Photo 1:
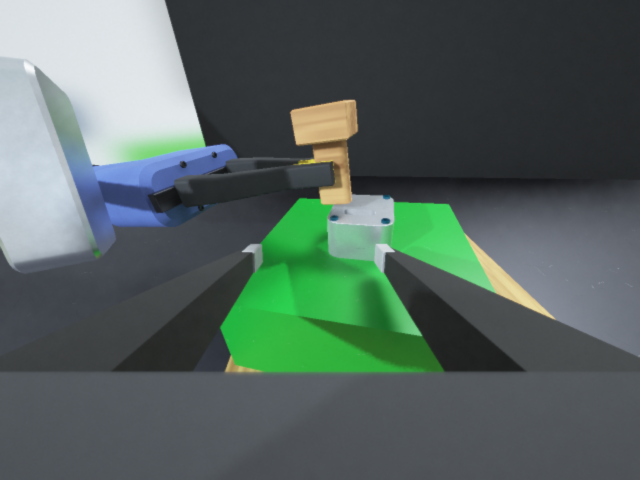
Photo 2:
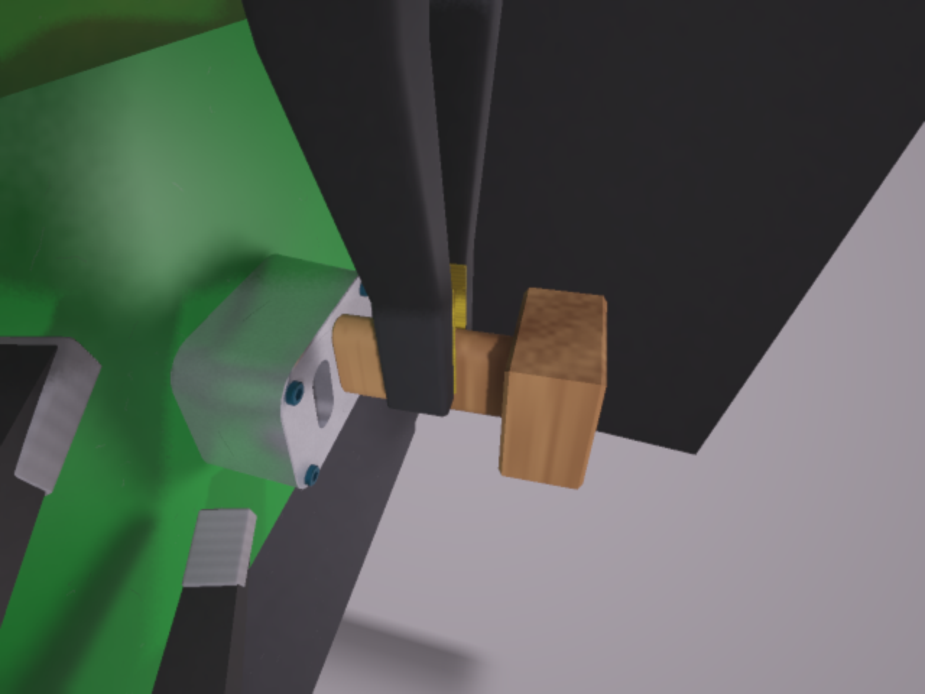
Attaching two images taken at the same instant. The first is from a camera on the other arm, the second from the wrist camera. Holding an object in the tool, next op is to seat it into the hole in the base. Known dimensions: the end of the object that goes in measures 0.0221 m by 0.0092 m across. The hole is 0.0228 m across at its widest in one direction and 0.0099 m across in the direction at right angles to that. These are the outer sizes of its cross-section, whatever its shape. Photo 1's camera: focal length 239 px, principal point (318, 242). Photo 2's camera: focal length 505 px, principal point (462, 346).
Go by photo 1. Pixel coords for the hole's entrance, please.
(359, 212)

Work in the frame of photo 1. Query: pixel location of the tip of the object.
(336, 202)

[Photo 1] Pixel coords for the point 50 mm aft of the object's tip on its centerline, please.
(326, 124)

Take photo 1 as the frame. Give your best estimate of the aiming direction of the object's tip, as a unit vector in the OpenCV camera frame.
[0.15, 0.87, 0.48]

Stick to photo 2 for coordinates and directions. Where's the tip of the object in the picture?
(342, 353)

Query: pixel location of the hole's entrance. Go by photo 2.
(323, 394)

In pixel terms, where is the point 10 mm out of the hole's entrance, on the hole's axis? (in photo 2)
(359, 403)

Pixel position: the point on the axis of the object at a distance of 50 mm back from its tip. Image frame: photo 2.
(548, 384)

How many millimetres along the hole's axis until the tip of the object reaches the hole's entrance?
6 mm

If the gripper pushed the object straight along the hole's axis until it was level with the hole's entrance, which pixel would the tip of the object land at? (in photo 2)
(319, 348)

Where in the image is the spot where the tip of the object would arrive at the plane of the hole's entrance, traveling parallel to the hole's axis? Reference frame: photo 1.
(336, 210)

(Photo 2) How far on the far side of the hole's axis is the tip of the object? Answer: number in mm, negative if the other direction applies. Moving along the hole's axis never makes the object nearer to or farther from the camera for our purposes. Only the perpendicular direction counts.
-12

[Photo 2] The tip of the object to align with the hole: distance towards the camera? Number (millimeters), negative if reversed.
-12

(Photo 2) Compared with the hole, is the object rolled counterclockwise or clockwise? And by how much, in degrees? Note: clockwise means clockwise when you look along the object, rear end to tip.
clockwise, 4°

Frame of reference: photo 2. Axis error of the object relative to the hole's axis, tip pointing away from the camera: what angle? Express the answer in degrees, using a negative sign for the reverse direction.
4

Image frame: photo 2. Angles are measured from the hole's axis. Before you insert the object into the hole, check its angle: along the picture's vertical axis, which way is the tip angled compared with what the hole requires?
Down

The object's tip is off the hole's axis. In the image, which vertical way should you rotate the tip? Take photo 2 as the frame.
Up

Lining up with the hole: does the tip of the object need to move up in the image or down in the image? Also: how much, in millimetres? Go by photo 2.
down, 11 mm

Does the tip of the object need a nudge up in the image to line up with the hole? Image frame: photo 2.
no
